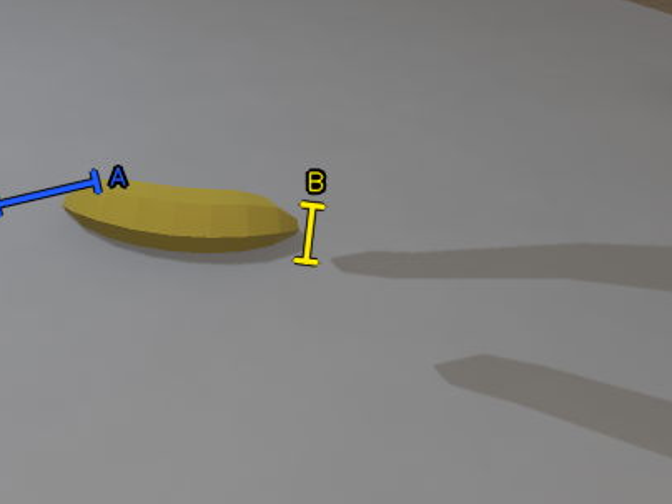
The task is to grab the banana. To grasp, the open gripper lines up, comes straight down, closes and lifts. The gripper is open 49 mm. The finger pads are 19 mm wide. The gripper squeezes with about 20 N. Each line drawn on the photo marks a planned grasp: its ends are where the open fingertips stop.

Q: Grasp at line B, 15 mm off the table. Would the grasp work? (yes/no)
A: no
